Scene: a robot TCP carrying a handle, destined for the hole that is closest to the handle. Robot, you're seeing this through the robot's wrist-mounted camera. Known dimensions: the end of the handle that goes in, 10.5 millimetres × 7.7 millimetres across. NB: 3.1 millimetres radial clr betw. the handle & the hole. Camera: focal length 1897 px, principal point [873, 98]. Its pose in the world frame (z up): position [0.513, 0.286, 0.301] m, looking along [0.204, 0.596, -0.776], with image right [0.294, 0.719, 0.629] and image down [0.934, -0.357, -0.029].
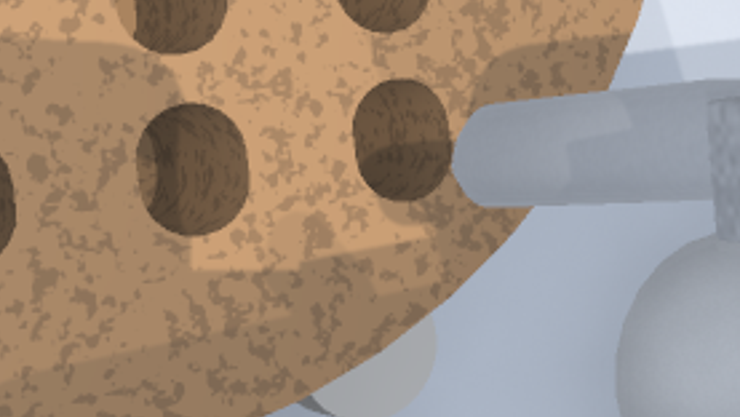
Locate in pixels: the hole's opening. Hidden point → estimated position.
[193, 169]
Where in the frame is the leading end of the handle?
[473, 157]
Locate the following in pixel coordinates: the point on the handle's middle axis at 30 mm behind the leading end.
[643, 144]
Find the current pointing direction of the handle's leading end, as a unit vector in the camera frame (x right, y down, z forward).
[-0.67, 0.06, 0.74]
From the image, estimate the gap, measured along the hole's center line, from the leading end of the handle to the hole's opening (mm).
61 mm
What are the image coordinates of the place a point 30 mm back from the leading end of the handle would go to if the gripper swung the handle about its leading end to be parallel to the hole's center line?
[629, 155]
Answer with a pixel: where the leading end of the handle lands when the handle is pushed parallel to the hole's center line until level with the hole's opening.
[249, 159]
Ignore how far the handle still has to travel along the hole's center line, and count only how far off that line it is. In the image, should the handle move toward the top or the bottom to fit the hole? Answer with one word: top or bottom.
bottom
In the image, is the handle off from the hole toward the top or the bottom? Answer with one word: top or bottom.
top
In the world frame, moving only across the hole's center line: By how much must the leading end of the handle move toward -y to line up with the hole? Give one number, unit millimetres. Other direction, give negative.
+7
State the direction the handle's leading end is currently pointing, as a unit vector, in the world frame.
[0.01, -0.06, -1.00]
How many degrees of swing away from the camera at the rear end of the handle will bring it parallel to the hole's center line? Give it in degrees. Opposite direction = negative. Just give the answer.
-3
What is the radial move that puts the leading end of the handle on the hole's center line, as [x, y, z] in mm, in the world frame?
[-1.5, -7.0, 0.0]
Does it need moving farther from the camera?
No.
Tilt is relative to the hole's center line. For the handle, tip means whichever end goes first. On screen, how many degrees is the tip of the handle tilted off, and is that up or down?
2°, down
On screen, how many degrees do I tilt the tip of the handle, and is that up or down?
2°, up
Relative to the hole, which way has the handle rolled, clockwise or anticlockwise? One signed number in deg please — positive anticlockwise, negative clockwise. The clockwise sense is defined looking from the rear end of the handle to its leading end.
-20
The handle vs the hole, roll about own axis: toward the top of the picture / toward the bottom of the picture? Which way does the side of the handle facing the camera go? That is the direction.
up
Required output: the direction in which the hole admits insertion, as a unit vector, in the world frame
[0.00, 0.00, -1.00]
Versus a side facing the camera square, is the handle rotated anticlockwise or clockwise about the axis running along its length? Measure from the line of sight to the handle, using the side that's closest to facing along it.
clockwise
